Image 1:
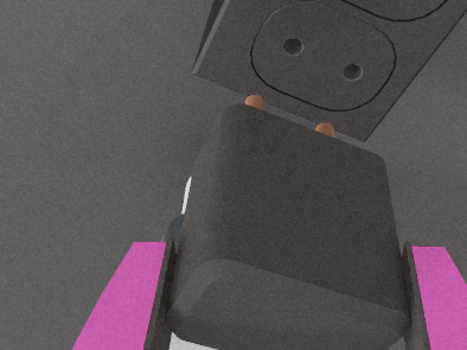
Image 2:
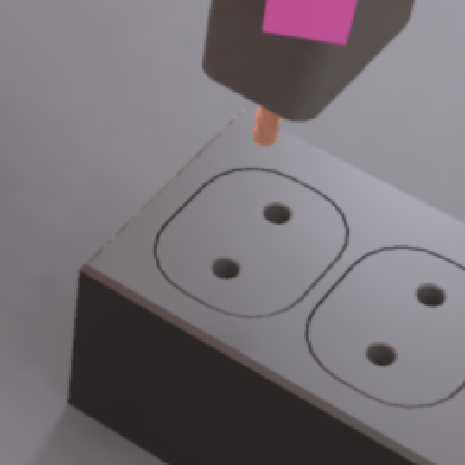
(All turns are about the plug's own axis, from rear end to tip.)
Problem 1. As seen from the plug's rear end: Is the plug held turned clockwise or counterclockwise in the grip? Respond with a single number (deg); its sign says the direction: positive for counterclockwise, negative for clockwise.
-26

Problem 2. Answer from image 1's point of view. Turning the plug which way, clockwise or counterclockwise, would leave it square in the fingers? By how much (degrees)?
26 degrees counterclockwise
